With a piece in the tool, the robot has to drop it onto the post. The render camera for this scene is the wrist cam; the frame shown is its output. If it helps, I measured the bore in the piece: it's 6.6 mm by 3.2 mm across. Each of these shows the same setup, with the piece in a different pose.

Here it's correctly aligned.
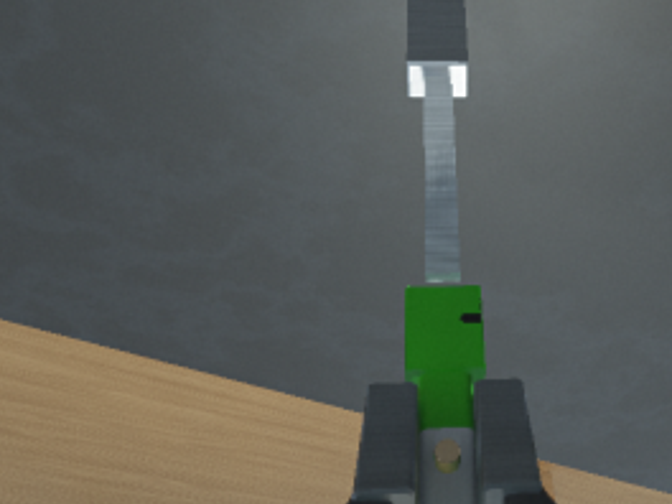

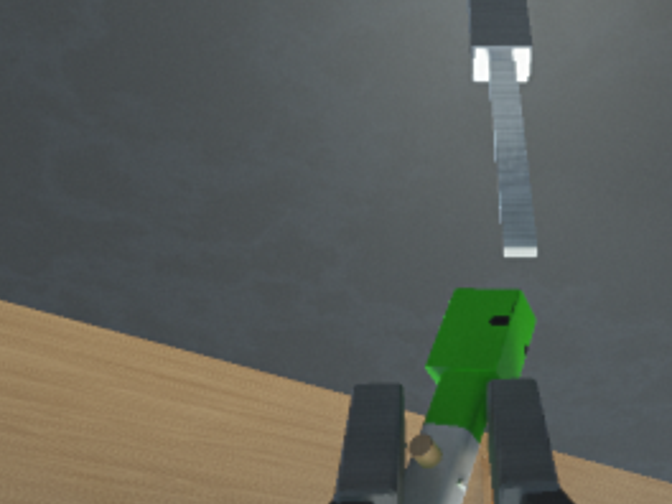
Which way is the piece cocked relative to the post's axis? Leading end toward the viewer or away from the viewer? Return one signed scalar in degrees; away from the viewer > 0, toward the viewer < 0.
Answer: 1.5
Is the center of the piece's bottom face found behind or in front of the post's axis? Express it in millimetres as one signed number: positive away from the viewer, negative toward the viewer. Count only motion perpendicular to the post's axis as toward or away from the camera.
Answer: -0.3
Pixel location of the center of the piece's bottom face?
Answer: (496, 304)
